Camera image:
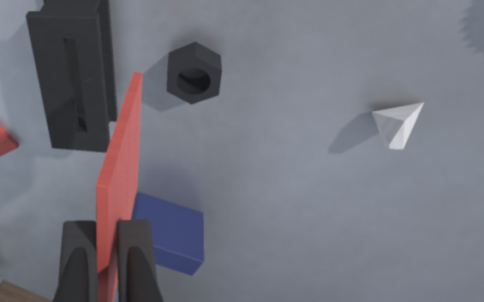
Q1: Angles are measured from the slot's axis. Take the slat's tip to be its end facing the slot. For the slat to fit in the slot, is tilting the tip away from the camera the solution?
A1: No
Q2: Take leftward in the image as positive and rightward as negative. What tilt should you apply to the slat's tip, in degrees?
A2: 4°
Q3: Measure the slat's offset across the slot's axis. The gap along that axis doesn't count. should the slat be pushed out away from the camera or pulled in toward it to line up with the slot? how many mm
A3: pushed out away from the camera, 13.3 mm
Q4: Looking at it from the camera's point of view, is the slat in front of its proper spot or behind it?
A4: front
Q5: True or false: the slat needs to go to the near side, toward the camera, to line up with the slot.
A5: False
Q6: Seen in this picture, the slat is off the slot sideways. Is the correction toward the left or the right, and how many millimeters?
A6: Toward the left, 29.9 mm
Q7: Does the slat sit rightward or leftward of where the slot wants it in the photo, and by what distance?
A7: Rightward, 29.9 mm
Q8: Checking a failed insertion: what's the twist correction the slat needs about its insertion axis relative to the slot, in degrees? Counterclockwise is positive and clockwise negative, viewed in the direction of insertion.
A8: 3°
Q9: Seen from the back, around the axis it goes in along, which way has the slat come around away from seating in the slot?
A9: Clockwise
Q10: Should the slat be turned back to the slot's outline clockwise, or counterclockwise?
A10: counterclockwise
